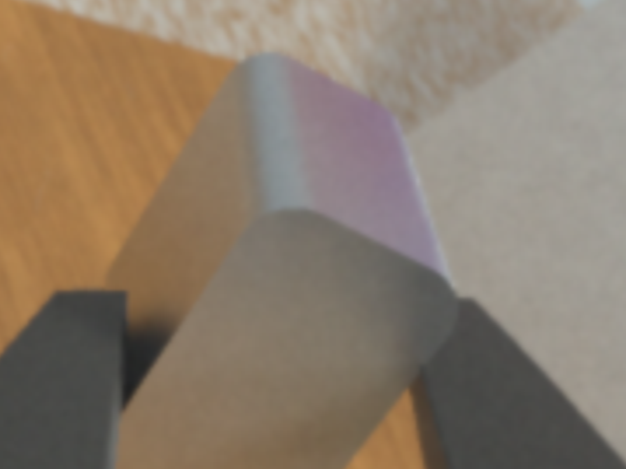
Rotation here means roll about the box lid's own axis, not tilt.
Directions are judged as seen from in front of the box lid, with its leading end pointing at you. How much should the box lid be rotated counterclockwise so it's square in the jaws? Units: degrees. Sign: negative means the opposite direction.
-28

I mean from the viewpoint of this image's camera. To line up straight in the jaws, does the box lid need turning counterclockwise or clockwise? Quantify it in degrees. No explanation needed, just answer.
Counterclockwise, 28°

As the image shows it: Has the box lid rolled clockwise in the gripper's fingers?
Yes

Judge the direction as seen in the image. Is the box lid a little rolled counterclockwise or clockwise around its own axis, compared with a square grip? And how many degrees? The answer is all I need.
Clockwise, 28°
